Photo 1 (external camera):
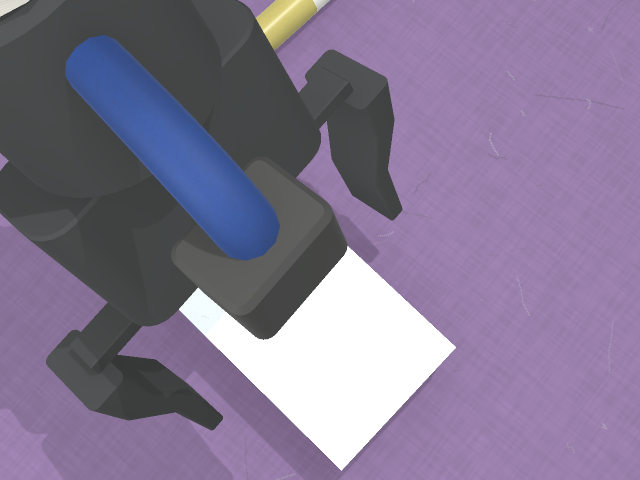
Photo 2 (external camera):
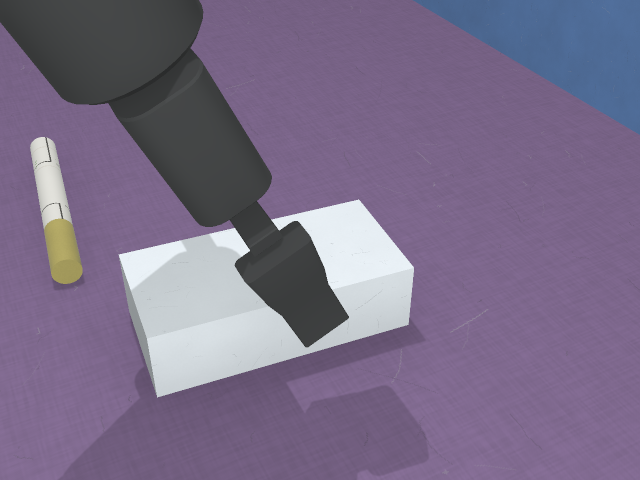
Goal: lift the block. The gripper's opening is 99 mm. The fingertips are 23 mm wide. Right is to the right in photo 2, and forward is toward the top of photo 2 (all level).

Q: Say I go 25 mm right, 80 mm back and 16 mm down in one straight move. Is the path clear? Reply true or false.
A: false
